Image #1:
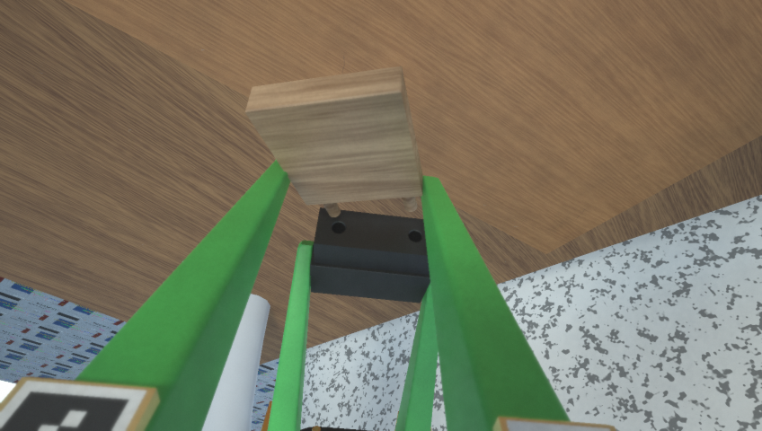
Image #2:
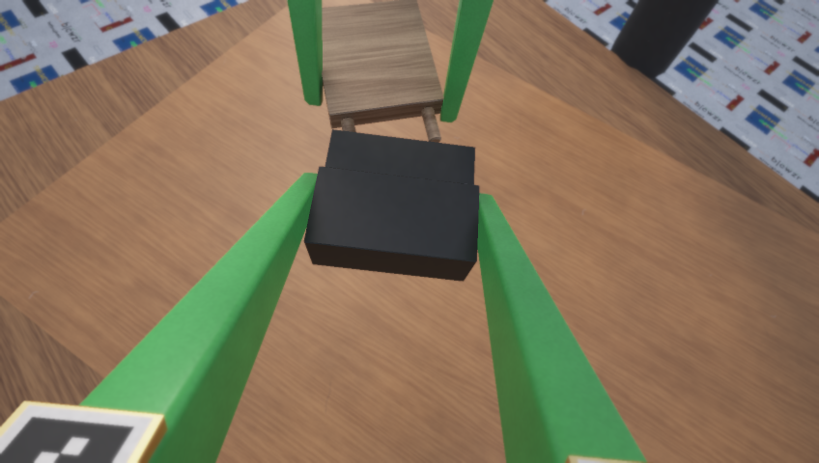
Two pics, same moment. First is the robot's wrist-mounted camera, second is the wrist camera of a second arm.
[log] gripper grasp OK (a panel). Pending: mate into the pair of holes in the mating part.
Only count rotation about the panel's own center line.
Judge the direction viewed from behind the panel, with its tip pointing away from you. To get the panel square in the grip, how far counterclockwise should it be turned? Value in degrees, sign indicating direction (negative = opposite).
-1
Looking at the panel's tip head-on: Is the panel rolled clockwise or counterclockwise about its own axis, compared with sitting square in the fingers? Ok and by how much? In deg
1° clockwise
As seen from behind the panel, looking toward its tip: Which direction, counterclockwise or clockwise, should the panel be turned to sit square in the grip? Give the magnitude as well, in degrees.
1° clockwise
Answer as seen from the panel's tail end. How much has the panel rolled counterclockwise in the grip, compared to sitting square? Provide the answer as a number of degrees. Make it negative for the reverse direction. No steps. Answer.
+1
